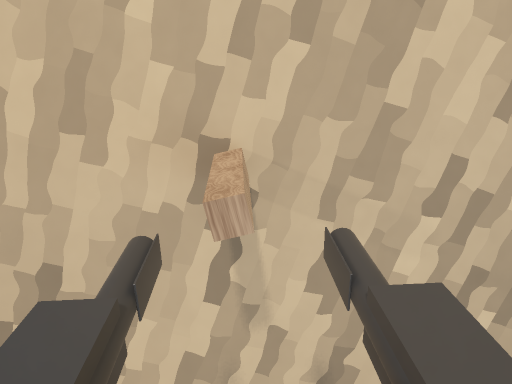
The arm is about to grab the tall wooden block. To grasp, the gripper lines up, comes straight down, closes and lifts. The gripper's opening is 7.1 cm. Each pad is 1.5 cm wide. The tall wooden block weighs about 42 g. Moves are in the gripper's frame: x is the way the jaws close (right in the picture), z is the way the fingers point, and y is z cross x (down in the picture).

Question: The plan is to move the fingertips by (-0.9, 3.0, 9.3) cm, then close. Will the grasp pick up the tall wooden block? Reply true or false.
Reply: false
